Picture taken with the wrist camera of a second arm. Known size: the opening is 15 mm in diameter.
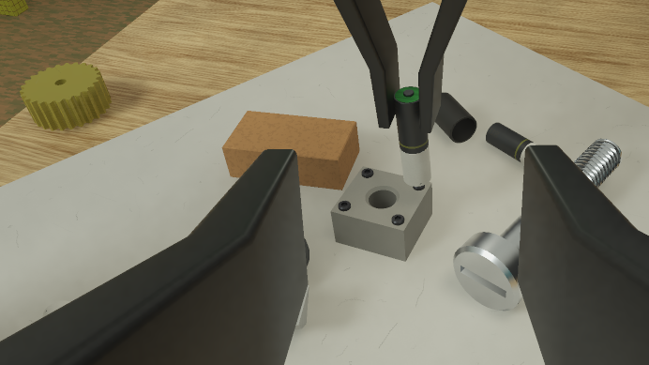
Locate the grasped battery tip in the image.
(417,177)

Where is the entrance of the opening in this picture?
(382,196)

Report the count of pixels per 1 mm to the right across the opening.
1.9

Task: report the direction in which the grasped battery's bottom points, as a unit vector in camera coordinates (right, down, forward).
[0.09, 0.71, 0.70]

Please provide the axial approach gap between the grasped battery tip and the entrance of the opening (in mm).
16 mm

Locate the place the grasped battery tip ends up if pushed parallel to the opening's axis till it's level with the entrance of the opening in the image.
(418,200)

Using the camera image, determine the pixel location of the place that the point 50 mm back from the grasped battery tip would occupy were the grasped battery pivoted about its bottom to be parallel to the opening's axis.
(414,93)

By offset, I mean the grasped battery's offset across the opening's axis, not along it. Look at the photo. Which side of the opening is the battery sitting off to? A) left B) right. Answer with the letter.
B

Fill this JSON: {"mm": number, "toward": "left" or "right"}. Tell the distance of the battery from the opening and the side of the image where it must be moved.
{"mm": 19, "toward": "left"}

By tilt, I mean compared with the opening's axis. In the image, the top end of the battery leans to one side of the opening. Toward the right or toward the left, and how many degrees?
Toward the left, 3°

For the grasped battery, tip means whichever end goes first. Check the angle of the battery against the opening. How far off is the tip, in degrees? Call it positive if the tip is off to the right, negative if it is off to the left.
+3°

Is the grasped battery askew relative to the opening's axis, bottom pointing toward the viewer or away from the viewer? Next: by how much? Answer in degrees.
0°

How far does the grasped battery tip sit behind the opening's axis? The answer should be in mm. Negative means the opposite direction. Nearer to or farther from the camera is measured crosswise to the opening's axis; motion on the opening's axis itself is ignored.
-5

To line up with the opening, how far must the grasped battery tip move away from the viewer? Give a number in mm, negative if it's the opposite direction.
5

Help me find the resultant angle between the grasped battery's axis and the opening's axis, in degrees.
3°
